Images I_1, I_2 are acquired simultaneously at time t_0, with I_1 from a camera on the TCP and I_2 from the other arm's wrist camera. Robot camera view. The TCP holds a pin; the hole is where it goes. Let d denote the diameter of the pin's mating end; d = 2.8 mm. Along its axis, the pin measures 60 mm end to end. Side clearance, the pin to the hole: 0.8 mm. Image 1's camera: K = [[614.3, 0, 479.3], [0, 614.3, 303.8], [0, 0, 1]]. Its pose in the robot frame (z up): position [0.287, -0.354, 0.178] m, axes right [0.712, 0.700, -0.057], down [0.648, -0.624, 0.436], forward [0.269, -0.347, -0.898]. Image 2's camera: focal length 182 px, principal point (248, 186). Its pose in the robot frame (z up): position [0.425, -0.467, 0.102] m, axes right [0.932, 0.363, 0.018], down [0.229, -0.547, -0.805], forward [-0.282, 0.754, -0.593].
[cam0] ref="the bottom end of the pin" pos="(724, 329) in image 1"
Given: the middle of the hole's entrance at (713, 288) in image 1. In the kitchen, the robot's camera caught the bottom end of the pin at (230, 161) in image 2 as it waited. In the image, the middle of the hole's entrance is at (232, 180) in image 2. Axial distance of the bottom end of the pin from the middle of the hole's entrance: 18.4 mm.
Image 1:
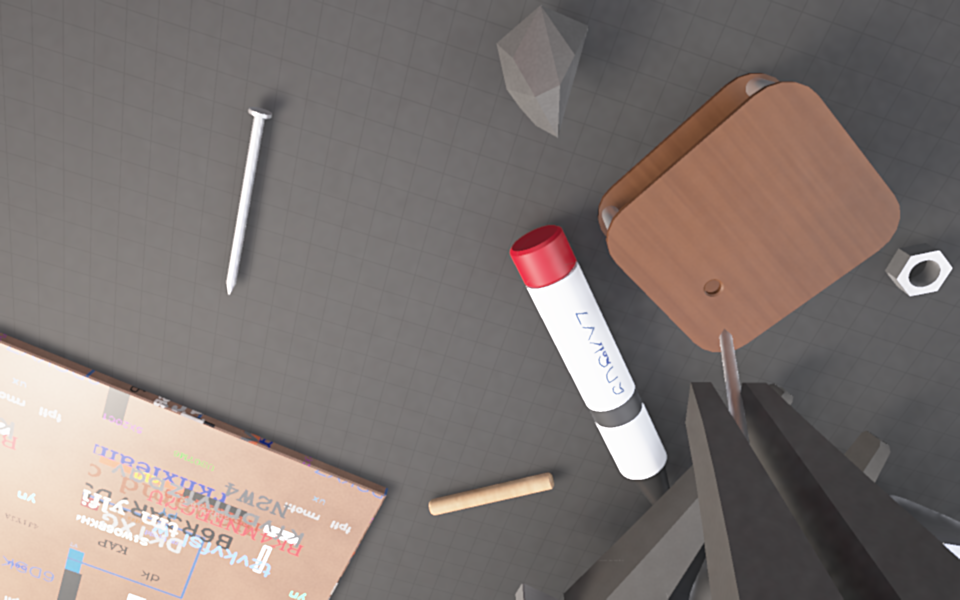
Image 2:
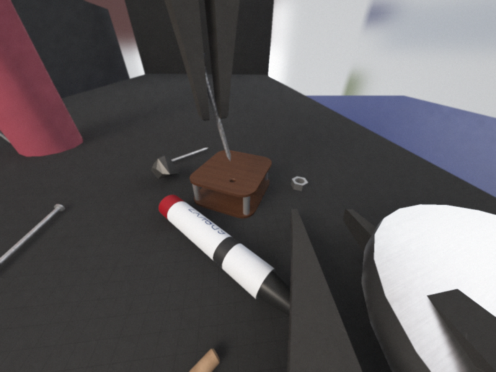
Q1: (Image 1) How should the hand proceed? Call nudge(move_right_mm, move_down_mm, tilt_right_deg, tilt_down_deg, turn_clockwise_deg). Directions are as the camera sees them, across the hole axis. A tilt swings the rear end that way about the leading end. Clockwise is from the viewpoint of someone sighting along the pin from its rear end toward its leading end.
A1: nudge(2.0, -2.9, 13, 0, 0)
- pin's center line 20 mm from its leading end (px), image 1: (730, 371)
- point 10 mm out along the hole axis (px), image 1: (724, 304)
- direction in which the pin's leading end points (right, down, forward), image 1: [0.28, -0.42, 0.86]
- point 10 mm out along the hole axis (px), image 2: (232, 169)
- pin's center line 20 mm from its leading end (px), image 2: (222, 134)
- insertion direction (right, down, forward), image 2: [-0.02, 0.81, 0.59]
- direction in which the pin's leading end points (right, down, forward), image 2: [0.18, 0.73, 0.65]
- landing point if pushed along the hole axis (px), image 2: (231, 183)
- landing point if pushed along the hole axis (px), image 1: (704, 297)
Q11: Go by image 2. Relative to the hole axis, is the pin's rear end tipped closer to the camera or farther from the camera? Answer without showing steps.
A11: closer
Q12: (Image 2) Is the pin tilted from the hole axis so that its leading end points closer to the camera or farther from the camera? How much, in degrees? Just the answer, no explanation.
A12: 4° farther
